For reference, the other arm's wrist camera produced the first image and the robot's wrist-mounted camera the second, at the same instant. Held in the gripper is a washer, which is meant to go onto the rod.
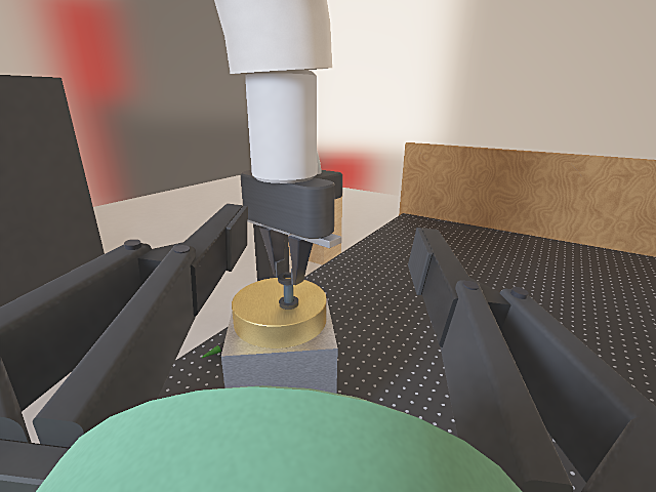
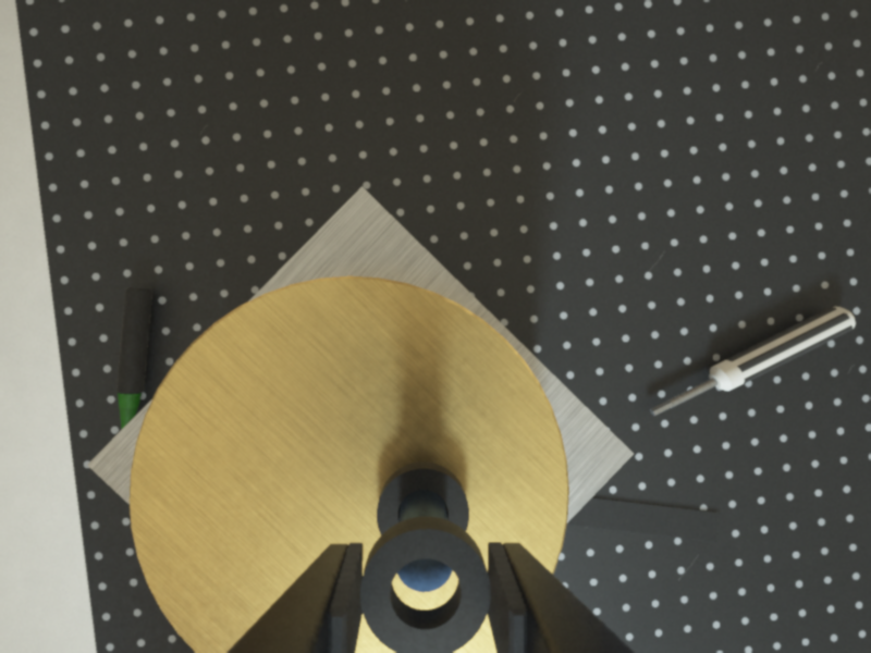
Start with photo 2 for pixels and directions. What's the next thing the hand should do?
It's lined up and straight, so guide it straight on.
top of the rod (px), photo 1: (288, 284)
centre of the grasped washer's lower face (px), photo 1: (288, 280)
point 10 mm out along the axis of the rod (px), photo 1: (287, 274)
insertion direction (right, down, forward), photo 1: [-0.01, 0.93, 0.38]
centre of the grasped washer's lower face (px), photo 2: (425, 576)
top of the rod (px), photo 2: (424, 563)
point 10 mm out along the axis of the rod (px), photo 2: (426, 603)
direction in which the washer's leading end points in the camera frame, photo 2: [-0.03, -0.01, 1.00]
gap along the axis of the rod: 3.6 mm
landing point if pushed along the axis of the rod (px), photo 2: (424, 563)
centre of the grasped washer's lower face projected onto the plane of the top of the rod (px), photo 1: (288, 284)
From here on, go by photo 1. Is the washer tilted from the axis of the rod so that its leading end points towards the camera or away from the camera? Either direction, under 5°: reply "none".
none
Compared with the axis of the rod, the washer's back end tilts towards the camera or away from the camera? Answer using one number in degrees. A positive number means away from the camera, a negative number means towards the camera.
0
